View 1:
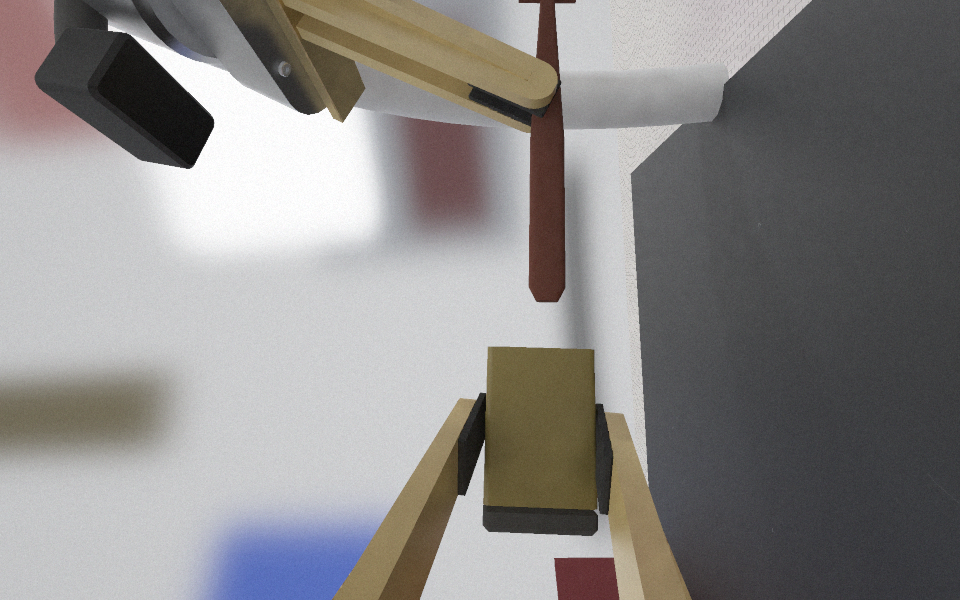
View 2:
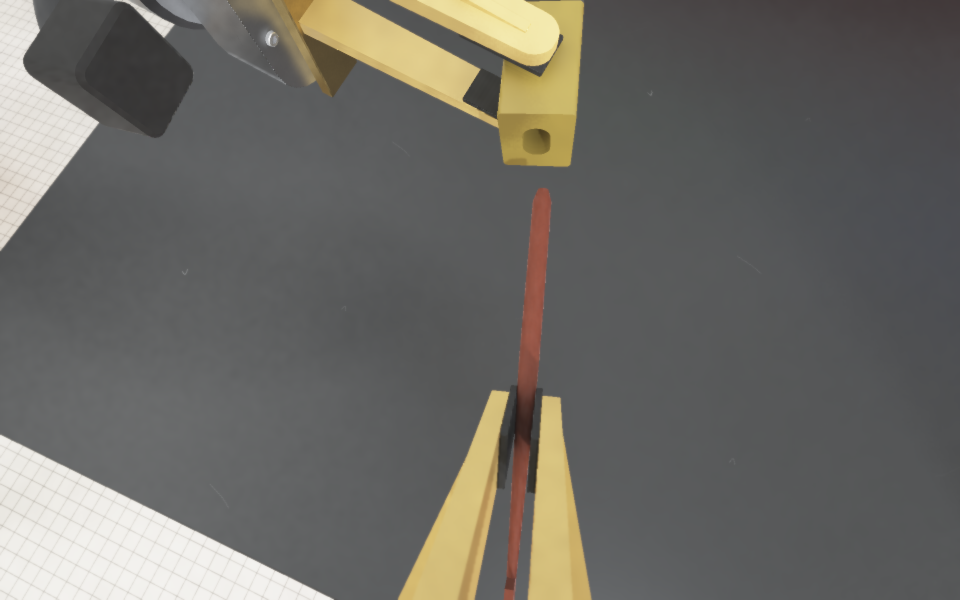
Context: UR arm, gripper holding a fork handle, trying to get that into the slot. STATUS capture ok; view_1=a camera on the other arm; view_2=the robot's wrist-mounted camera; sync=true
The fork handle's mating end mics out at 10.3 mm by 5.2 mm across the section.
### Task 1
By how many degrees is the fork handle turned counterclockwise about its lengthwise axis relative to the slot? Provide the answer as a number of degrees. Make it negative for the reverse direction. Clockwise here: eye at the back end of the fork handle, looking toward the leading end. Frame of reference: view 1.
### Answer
0.0
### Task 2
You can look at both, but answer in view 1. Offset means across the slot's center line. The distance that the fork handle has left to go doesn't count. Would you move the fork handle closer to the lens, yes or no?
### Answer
Yes
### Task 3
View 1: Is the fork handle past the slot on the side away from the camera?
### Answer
Yes
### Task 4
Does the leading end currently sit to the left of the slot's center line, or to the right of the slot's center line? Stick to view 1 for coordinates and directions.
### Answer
Right
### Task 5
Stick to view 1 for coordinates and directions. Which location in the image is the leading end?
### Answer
[547, 301]
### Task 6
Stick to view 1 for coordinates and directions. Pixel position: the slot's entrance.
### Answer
[537, 351]
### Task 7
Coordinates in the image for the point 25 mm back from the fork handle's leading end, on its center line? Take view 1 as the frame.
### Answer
[547, 216]
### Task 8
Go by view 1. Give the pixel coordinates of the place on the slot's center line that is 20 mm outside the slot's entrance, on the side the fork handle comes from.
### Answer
[537, 278]
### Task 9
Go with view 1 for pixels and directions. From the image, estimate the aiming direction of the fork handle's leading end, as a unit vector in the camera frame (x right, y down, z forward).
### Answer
[-0.03, 0.98, -0.21]
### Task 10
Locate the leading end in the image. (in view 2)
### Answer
[543, 192]
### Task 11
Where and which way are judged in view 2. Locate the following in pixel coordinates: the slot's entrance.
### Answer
[536, 142]
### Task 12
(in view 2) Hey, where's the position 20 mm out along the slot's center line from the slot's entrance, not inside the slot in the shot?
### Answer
[530, 205]
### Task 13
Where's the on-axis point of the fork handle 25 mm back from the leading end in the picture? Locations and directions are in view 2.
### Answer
[536, 275]
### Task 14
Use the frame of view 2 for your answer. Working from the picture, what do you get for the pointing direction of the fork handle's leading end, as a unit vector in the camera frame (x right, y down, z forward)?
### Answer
[0.11, -0.97, 0.22]
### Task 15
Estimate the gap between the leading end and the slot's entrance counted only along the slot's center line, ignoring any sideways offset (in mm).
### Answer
14 mm
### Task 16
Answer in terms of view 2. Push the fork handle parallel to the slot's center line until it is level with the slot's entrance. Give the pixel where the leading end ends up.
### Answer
[546, 148]
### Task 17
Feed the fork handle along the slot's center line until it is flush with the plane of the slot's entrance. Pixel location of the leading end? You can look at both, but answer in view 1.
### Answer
[546, 353]
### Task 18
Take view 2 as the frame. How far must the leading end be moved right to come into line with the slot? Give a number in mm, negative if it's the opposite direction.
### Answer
-3
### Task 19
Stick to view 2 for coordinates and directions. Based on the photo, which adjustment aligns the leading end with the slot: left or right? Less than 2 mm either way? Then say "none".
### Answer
Left
